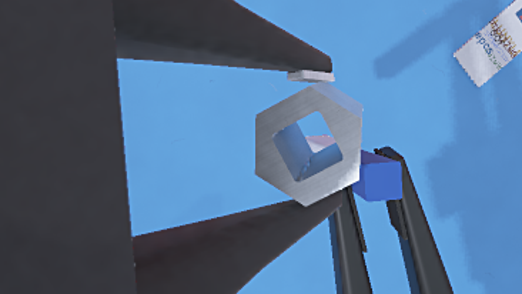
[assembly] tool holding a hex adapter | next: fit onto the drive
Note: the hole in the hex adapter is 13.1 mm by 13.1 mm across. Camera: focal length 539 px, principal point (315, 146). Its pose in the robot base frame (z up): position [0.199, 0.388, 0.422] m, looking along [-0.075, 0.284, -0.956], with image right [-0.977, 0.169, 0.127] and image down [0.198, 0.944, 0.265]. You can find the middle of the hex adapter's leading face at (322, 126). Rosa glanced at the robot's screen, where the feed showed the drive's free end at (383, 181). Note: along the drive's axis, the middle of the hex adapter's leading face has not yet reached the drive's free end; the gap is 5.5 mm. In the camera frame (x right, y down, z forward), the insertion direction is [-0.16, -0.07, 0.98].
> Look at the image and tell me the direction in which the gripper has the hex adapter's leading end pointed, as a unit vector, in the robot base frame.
[-0.20, 0.15, -0.97]

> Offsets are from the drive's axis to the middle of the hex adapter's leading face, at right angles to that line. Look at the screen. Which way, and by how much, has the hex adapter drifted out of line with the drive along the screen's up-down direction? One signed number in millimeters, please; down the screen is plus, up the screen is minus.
-18.9 mm

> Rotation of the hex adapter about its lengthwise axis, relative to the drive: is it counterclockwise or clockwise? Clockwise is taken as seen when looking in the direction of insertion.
Counterclockwise

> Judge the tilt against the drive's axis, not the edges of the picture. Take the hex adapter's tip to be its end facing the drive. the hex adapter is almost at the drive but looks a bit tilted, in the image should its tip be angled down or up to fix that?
its tip should be angled down.

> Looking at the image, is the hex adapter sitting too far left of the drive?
Yes

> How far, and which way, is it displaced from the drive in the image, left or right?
21.7 mm left

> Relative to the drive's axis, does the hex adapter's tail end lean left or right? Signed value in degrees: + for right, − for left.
-14

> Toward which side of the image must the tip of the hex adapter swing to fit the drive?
Left

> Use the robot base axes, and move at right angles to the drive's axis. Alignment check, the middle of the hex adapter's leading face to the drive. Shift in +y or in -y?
+y
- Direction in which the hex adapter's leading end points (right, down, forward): [0.09, -0.15, 0.98]
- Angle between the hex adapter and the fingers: 25 degrees
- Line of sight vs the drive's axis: 18 degrees
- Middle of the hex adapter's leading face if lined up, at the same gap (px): (388, 184)
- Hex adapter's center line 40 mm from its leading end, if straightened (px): (350, 132)
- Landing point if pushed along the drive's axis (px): (319, 125)
